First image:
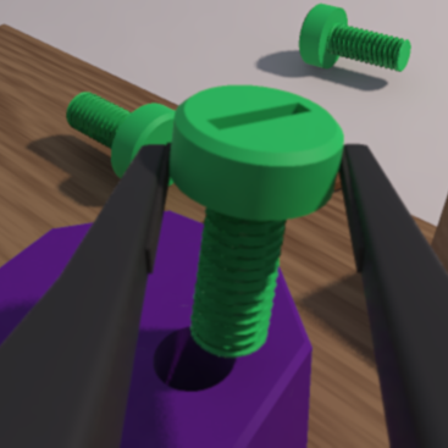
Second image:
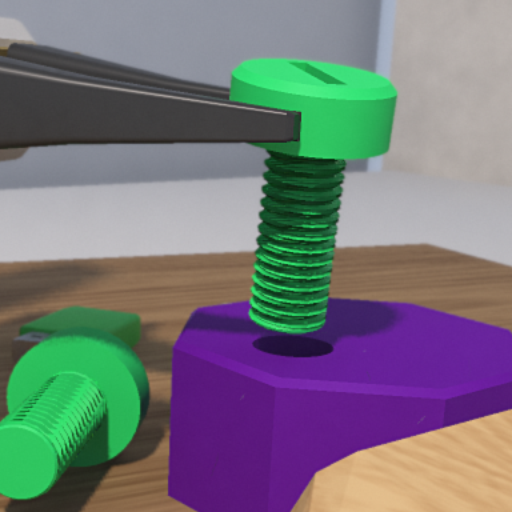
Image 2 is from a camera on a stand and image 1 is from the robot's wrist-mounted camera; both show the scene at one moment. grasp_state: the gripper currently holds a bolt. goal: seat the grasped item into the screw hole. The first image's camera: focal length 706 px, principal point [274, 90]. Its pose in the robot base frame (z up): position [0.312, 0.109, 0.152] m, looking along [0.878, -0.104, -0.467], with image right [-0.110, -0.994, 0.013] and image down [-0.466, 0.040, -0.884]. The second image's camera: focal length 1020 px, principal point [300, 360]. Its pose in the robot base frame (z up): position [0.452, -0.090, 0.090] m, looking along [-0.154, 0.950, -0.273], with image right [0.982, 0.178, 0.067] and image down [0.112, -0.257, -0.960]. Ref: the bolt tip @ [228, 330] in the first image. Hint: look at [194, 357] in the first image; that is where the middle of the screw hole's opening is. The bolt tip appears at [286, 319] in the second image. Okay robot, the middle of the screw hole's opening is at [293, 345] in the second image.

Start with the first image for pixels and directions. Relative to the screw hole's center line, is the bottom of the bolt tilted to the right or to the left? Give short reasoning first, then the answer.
Bottom at [228, 330]
30 mm back along its center line: [247, 204]
If it were straight, that would be at [225, 211]
The difference has a component of 23.0 px to the right
At about 5.41 px/mm, that's 23.0 / 5.41 = 4.3 mm
Its rear end leans asin(4.3 / 30) = 8° that way, so its bottom points to the left
=> Left

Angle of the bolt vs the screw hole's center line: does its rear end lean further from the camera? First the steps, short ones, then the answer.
If it were straight, the bolt would be seen about 43° from end-on
It's seen about 48° from end-on
Its rear end leans 48 - 43 = 5° further from the camera, so its bottom points nearer to the camera
=> Yes
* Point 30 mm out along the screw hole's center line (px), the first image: [188, 243]
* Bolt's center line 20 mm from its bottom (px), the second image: [298, 223]
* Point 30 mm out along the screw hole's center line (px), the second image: [302, 202]
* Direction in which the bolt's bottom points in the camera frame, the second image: [-0.11, 0.90, 0.42]
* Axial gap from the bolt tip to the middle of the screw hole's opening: 7.3 mm
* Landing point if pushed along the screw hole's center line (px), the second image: [284, 354]
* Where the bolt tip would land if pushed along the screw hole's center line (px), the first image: [228, 356]
